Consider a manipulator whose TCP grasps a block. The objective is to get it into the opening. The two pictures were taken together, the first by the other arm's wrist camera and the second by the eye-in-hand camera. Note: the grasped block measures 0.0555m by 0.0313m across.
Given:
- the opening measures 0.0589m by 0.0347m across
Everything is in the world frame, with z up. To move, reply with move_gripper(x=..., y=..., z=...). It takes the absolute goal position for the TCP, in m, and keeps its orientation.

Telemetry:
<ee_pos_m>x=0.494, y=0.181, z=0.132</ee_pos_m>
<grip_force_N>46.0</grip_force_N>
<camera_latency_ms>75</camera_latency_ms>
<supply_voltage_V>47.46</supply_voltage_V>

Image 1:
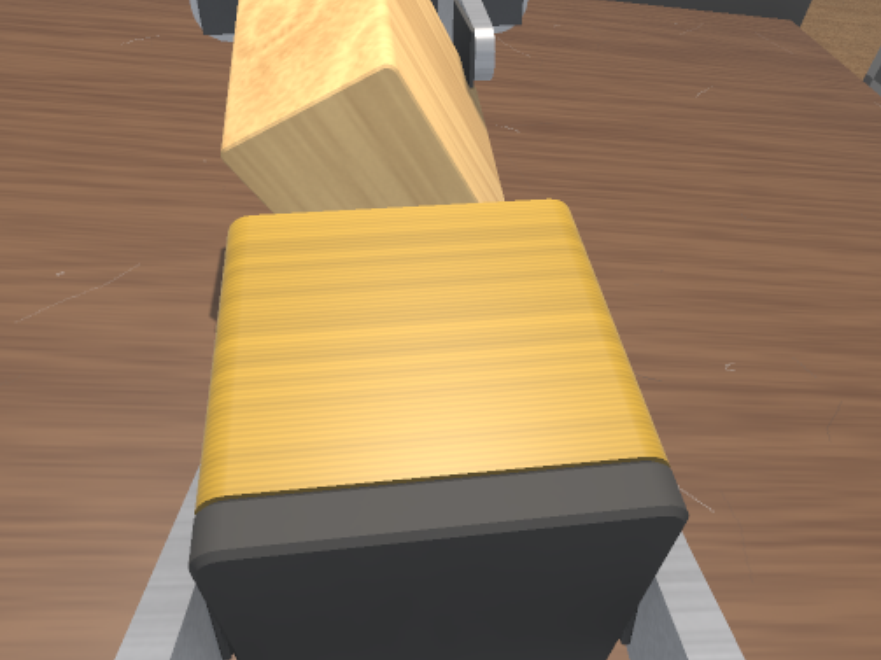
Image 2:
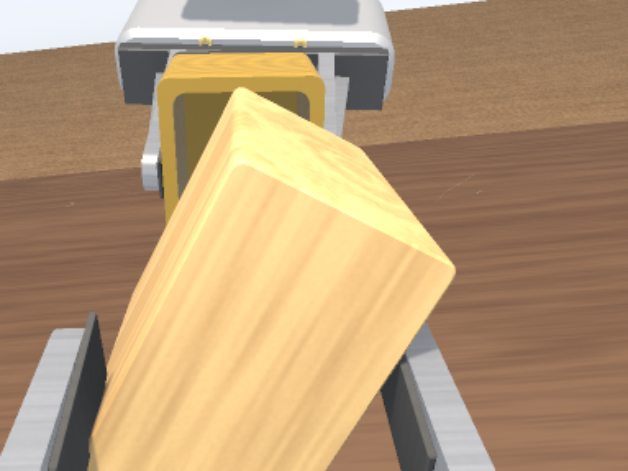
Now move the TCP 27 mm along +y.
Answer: move_gripper(x=0.494, y=0.208, z=0.132)
